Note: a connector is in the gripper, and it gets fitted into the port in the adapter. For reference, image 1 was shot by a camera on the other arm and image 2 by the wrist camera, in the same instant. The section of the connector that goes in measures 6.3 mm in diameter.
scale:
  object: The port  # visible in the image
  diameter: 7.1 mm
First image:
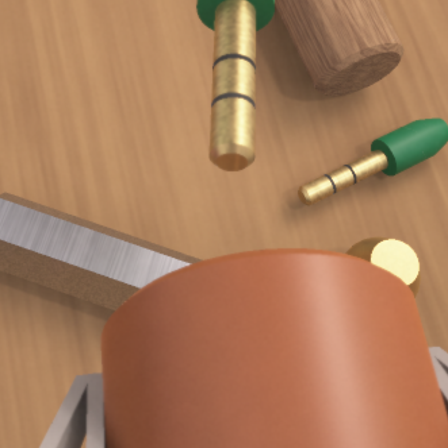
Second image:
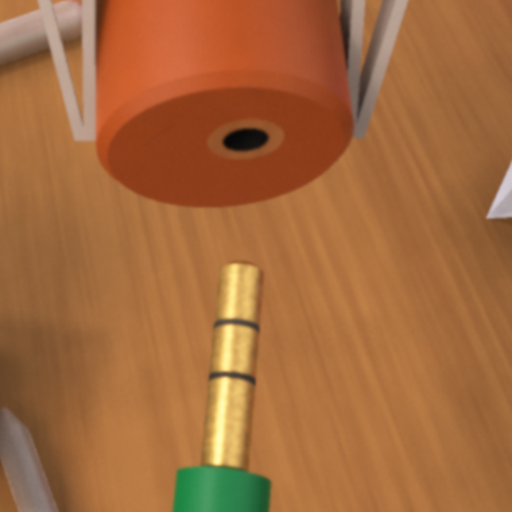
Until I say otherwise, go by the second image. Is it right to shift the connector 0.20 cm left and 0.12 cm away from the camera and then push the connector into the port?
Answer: Not yet. That move goes the wrong way. Swing the connector's back end 9° right, pivoting on its tip. Shift the connector 0.20 cm right and 0.12 cm away from the camera. Then guide it straight in.
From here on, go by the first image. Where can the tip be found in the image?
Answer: (231,162)
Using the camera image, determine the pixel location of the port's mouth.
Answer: (236,306)
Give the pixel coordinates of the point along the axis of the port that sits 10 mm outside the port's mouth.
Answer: (226,236)
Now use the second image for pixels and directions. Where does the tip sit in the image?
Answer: (242,266)
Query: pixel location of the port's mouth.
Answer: (245,139)
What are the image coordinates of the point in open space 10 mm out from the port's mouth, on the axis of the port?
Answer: (250,198)
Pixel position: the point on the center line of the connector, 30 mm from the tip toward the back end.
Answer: (223,477)
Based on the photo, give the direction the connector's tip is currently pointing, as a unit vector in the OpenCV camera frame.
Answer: [0.14, -0.92, 0.36]
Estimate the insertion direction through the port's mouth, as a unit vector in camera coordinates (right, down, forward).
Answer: [-0.02, -0.93, 0.37]
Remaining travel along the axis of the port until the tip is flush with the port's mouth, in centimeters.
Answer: 2.13 cm
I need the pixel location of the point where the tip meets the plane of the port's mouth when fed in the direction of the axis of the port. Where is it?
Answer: (231,137)
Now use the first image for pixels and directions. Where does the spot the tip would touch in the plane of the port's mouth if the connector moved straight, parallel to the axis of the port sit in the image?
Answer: (254,302)
